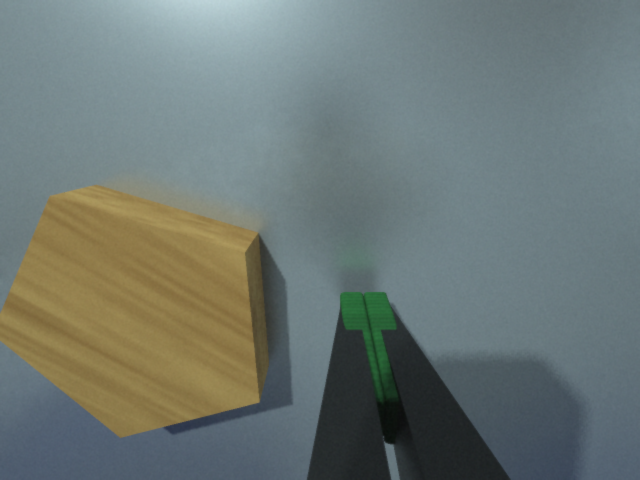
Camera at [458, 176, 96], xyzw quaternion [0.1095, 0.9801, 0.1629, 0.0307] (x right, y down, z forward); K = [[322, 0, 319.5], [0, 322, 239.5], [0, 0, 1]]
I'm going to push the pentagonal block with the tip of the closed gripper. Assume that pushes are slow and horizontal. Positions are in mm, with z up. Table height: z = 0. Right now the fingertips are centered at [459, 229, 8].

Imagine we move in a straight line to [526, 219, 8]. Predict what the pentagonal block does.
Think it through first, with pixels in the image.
The push goes from [362, 308] to [151, 320].
In the image, it goes mostly left.
The center of mass is at [150, 317].
The push's line passes through the center of mass.
Pushing left, through the center of mass, slides it with almost no turn.
Answer: It slides along with almost no turn.
